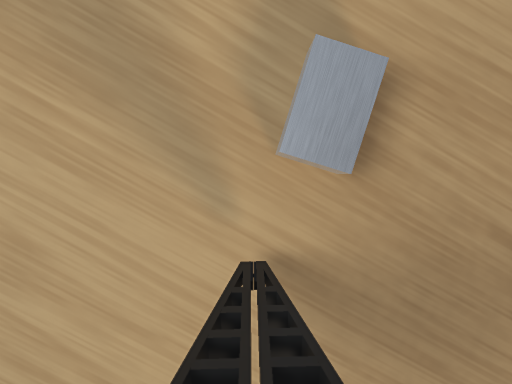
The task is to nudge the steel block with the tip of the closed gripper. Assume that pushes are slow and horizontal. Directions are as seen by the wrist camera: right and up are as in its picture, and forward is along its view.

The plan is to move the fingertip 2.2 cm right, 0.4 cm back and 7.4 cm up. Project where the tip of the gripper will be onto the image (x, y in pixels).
(298, 113)

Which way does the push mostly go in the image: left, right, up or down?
up

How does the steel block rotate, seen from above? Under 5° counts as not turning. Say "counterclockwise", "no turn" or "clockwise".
clockwise

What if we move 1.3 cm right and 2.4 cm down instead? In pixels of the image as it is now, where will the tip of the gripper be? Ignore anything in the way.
(280, 313)

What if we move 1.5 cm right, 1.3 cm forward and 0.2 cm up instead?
(281, 256)

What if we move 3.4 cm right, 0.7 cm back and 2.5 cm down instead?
(325, 321)

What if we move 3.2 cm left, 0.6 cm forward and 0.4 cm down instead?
(191, 269)
